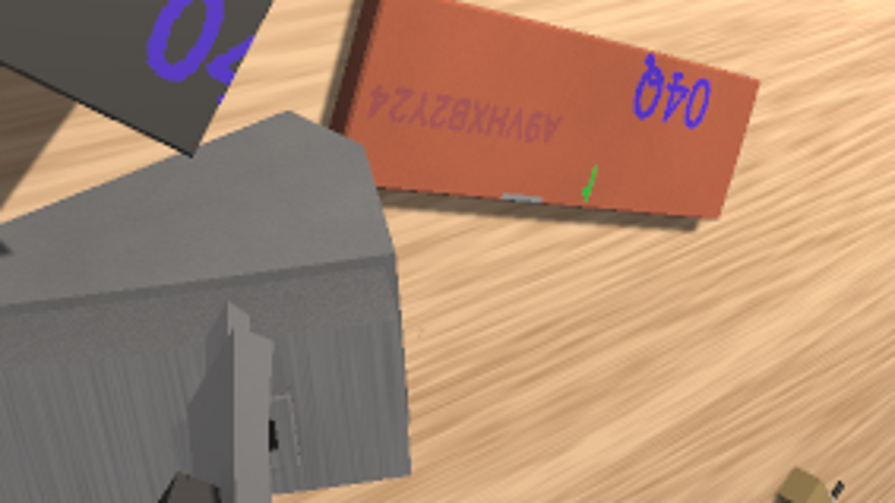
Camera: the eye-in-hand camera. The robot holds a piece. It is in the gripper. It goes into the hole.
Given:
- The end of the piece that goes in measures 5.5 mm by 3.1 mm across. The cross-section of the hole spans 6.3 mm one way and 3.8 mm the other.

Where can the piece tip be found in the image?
[229, 323]
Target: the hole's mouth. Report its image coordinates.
[260, 437]
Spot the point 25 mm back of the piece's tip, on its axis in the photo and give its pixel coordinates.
[229, 465]
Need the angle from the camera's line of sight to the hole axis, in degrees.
38 degrees
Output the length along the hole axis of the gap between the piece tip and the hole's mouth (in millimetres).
11.4 mm
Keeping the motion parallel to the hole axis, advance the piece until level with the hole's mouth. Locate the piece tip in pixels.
[226, 271]
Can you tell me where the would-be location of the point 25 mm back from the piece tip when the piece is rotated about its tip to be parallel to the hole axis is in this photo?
[238, 466]
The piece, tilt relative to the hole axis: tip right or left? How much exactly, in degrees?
Right, 2 degrees
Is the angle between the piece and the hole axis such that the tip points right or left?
Right
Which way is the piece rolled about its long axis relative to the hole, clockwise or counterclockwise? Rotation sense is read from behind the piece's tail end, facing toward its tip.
Clockwise
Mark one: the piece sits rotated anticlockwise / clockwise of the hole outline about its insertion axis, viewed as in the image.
clockwise
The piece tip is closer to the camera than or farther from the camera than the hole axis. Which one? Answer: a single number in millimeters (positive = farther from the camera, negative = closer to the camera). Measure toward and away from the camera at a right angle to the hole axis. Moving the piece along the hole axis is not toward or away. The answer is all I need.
-25.6
